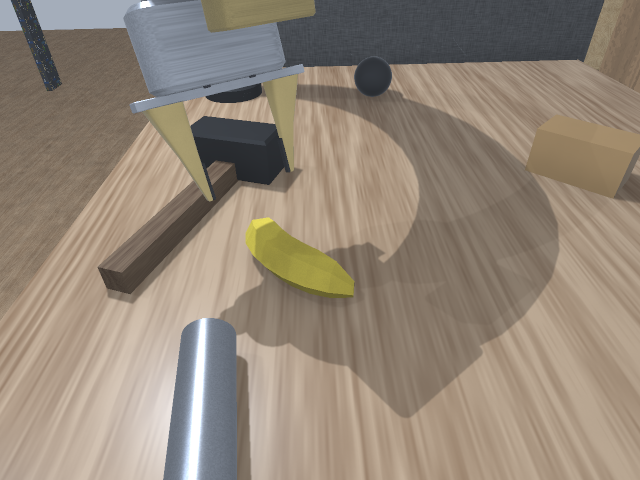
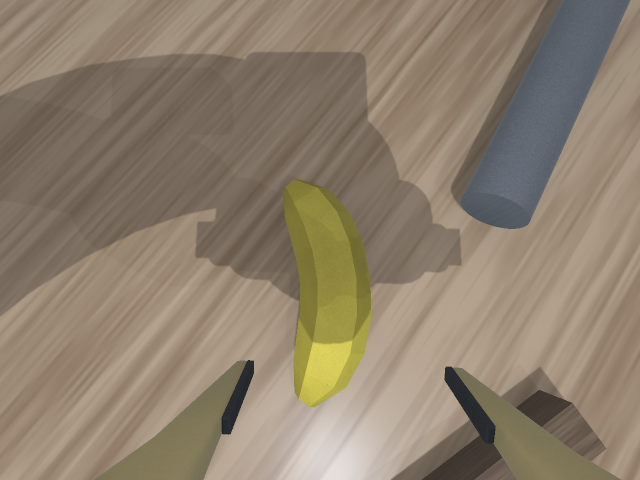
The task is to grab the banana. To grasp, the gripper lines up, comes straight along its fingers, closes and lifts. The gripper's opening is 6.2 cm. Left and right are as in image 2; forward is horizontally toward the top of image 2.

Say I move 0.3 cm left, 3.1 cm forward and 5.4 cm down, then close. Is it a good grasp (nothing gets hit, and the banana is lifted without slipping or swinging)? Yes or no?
Yes

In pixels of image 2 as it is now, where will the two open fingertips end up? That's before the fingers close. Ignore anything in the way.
(273, 282) and (393, 286)

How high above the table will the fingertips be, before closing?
1.2 cm

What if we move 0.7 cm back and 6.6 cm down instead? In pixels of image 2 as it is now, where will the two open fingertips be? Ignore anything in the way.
(279, 356) and (397, 359)

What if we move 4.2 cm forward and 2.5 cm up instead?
(242, 223) and (467, 229)

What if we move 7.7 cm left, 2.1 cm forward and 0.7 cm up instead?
(11, 300) and (204, 306)
